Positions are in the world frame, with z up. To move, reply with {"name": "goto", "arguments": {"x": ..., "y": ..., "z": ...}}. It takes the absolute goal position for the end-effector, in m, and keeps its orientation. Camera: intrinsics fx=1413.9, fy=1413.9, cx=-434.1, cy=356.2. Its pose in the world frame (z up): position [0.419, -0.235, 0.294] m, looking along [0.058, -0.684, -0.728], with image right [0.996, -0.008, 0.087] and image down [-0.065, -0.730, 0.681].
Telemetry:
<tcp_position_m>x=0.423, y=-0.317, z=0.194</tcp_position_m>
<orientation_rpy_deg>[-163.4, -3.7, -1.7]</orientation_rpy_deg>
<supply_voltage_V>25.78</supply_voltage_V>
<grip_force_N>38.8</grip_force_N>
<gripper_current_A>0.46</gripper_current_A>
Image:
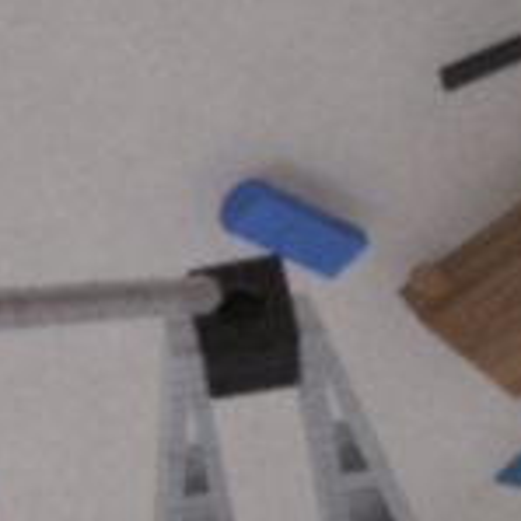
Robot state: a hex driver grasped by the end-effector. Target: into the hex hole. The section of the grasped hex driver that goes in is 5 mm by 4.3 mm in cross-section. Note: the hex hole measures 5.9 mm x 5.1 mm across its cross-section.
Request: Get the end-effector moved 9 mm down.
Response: {"name": "goto", "arguments": {"x": 0.423, "y": -0.317, "z": 0.185}}
